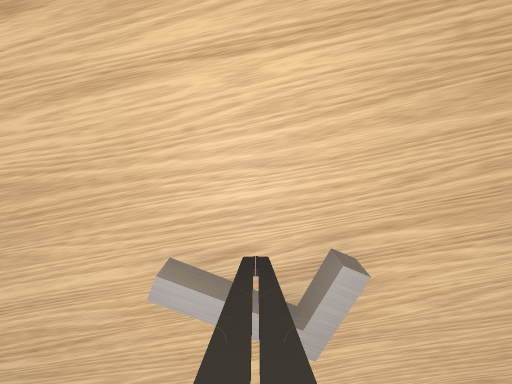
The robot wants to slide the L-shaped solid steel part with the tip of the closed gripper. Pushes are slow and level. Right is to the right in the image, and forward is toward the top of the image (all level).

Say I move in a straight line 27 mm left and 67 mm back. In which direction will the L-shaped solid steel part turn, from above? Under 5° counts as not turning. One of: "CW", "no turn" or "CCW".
CCW
